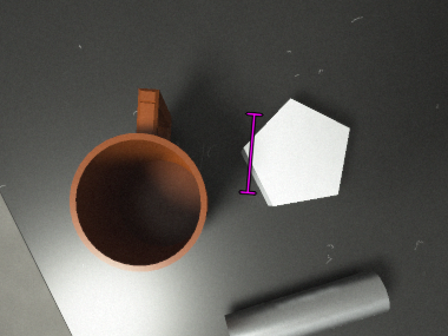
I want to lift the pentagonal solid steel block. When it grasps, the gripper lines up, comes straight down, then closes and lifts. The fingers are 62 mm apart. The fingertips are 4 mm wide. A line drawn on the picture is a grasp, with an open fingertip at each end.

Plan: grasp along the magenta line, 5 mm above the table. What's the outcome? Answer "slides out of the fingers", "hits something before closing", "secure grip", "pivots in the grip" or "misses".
slides out of the fingers
